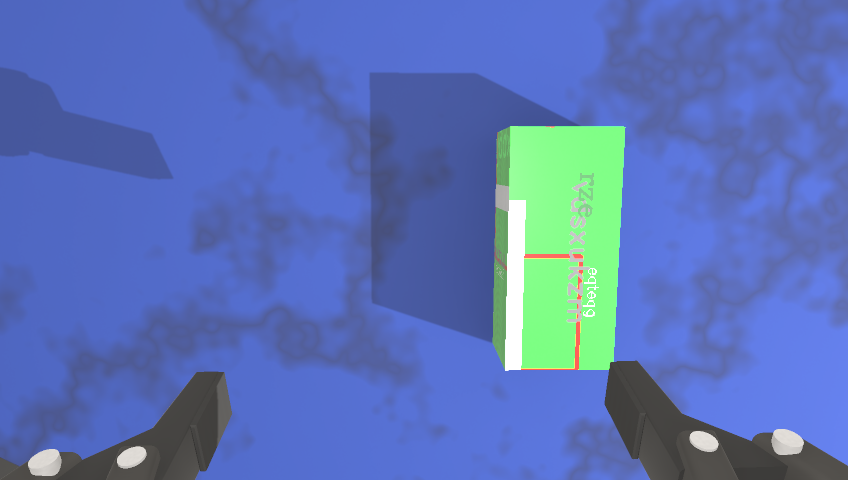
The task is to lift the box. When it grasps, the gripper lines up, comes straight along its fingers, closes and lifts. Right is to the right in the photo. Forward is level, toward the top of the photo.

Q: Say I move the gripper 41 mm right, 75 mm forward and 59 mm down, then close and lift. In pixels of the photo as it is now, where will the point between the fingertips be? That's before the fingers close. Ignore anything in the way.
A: (545, 90)

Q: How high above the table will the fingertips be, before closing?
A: 20 mm

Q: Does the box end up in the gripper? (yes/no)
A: no

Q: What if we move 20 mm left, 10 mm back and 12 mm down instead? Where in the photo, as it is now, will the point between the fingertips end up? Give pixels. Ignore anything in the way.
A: (339, 407)

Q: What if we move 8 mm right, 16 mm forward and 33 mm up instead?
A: (466, 374)

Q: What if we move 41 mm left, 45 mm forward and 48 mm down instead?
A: (282, 185)

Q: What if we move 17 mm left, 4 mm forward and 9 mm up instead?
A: (337, 389)
